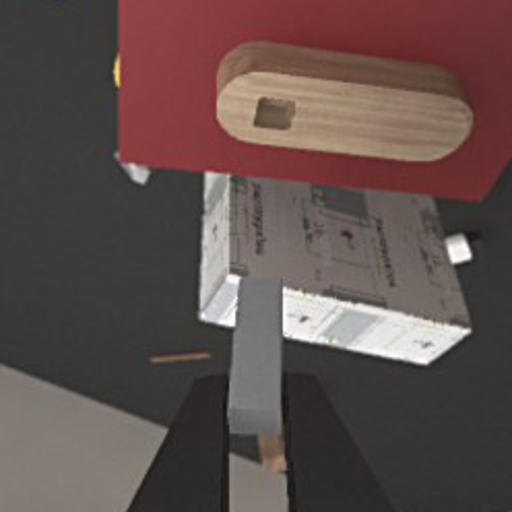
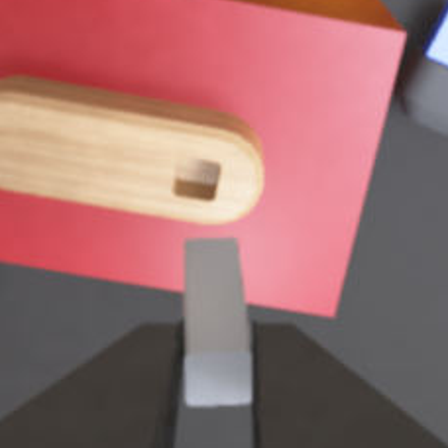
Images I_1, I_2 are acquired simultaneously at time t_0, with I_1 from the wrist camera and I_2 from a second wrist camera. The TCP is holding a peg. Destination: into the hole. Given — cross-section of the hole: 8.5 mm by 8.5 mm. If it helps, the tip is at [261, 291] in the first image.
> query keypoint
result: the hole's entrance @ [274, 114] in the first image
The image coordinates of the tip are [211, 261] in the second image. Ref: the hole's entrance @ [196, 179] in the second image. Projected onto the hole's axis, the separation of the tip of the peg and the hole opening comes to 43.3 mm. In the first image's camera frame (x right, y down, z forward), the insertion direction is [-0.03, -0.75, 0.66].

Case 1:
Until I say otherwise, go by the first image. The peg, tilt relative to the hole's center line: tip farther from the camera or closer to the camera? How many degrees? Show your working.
If it were straight, the peg would be seen about 56° from end-on
It's seen about 51° from end-on
Its rear end leans 56 - 51 = 5° closer to the camera, so its tip points farther from the camera
Answer: Farther, 5°
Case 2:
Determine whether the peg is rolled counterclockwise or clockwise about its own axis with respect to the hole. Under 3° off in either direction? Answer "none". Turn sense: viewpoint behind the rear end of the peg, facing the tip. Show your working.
Across its tip, its midline runs from [239, 291] to [283, 292]
Matched to the hole, that would run from [239, 288] to [282, 294]
So it's rolled about 11° counterclockwise
Answer: Counterclockwise
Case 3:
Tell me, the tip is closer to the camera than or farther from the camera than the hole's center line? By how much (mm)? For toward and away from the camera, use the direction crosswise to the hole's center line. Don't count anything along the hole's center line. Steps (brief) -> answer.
The first image: tip at [261, 291], hole at [274, 114]
The second image: tip at [211, 261], hole at [196, 179]
Let g be the gap along the axis, d the offset away from the first image's camera, and s the offset to the right in the first image
s ≈ -4.7 mm
In the first image it looks 31.4 mm out along the axis: 0.64 g + 0.77 d + 0.02 s = 31.4
In the second image it looks 11.4 mm out along the axis: 0.39 g - 0.91 d + 0.17 s = 11.4
Solving: g = 43.1 mm, d = 5.1 mm
Answer: Farther, 5.1 mm
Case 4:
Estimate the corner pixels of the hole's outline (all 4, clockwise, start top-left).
[259, 97], [297, 101], [289, 131], [252, 126]
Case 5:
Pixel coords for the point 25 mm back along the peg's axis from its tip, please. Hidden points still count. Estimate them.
[254, 422]
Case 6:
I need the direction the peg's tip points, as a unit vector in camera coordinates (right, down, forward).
[0.04, -0.68, 0.73]
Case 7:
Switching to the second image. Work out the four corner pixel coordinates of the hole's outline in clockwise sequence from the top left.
[178, 155], [222, 163], [214, 203], [171, 195]
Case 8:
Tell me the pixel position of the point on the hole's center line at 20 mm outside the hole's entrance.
[190, 224]
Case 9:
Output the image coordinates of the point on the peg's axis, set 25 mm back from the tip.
[219, 379]
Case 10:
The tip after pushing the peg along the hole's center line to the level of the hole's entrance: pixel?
[219, 153]
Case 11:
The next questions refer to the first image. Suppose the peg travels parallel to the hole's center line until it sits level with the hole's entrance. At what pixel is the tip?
[255, 133]
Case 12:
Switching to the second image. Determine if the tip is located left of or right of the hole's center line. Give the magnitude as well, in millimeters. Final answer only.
Right, 3.8 mm
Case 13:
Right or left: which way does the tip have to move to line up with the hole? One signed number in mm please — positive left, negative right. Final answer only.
3.8
